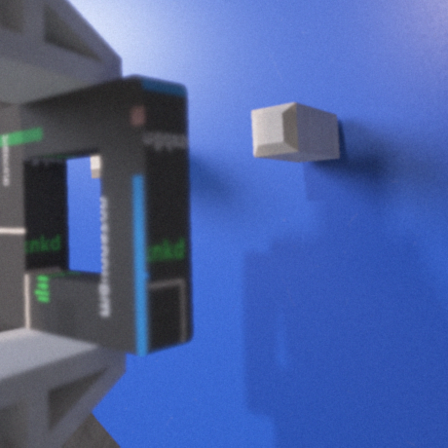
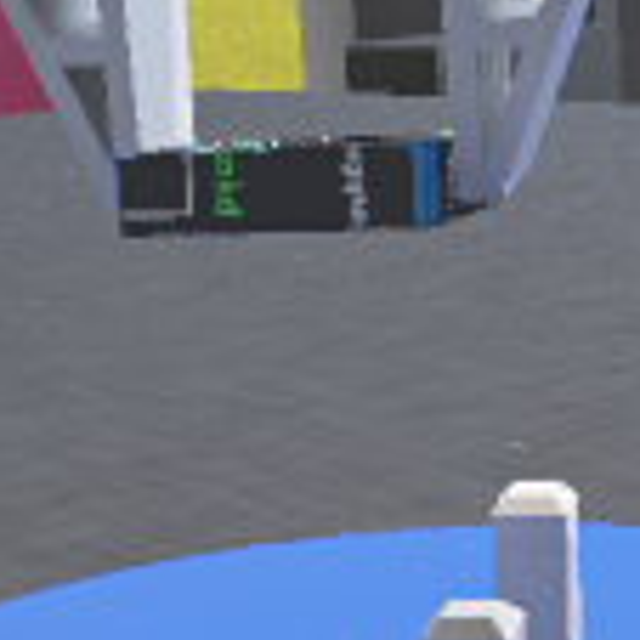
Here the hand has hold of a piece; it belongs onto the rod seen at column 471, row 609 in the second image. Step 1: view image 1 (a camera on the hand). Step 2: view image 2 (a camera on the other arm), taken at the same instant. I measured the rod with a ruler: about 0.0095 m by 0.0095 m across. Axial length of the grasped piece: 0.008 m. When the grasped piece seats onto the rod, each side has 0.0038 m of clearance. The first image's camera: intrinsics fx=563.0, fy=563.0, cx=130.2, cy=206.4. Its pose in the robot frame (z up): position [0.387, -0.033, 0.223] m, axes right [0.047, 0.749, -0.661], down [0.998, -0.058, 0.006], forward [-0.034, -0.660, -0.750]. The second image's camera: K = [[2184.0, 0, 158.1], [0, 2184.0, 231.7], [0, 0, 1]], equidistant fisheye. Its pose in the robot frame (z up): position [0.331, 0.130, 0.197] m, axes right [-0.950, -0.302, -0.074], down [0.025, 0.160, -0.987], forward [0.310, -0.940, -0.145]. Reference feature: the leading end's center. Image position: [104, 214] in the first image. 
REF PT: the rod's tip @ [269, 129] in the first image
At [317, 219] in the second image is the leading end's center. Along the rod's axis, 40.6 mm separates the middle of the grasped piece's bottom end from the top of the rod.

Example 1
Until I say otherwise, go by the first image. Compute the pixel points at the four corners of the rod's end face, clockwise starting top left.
[256, 117], [281, 112], [283, 141], [257, 145]
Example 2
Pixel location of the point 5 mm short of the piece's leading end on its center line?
[78, 215]
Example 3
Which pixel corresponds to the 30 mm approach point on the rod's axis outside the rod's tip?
[176, 110]
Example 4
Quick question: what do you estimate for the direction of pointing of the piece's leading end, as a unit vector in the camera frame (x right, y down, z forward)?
[0.72, -0.02, 0.70]
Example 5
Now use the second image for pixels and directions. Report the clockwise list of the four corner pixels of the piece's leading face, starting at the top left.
[114, 237], [219, 212], [501, 203], [435, 228]
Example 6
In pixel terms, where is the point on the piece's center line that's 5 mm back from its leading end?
[315, 172]
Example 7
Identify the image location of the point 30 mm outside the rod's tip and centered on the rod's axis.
[458, 328]
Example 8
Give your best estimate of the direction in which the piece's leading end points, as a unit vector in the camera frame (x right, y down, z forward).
[0.06, 1.00, 0.07]
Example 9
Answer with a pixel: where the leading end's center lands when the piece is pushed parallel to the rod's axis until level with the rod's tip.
[339, 589]
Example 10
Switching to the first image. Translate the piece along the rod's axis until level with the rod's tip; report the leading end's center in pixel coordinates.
[246, 211]
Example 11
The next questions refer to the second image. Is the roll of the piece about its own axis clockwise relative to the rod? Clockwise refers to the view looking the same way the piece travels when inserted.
yes
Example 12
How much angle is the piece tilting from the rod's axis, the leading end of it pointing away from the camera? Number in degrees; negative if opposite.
-4
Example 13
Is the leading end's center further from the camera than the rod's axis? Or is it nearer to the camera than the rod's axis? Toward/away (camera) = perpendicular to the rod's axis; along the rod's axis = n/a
further
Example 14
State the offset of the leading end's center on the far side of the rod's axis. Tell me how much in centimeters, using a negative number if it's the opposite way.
0.92
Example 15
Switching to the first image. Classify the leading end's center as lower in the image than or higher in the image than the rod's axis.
lower
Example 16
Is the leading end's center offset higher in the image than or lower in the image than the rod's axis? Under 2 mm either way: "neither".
lower
